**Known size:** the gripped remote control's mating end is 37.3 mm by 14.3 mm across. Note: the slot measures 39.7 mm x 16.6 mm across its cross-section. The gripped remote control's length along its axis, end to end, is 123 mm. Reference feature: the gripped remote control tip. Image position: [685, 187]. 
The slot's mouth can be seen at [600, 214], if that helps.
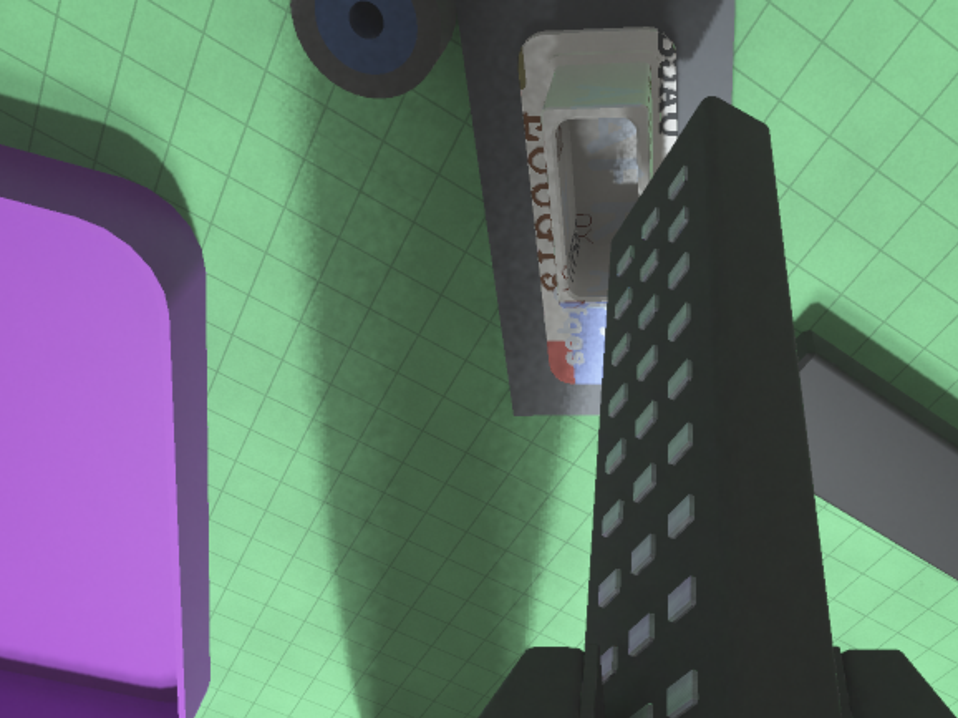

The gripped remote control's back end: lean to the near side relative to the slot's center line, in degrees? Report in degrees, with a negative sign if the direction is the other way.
-11.1

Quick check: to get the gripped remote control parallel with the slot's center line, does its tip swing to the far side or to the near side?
Far side

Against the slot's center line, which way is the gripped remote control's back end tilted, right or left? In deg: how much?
Right, 0.9°

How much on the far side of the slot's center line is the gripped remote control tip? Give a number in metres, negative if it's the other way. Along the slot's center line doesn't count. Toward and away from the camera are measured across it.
-0.0134

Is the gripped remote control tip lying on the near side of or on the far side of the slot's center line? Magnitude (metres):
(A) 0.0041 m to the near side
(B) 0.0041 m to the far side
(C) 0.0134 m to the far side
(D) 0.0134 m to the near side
D

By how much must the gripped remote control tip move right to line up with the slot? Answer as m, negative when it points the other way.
-0.0169

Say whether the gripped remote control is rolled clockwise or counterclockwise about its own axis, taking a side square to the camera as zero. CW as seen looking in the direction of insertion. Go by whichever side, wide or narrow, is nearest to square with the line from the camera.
Clockwise

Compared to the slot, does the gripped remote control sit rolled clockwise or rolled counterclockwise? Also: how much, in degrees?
Clockwise, 31.4°

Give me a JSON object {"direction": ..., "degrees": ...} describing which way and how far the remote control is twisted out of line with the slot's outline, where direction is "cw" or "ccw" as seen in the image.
{"direction": "cw", "degrees": 31.4}

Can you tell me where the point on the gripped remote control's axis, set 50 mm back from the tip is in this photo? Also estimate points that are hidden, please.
[688, 367]

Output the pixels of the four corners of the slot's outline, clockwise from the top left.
[553, 120], [636, 118], [641, 297], [568, 299]

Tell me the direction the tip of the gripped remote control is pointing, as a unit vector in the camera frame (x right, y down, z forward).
[0.04, -0.78, 0.62]

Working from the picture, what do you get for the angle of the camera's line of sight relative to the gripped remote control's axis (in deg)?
32.8°

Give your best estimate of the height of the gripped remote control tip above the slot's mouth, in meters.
0.0161 m

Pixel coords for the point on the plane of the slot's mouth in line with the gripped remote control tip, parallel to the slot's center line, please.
[684, 156]

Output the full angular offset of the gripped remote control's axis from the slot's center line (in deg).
11.1°

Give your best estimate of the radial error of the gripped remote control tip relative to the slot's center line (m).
0.0216 m
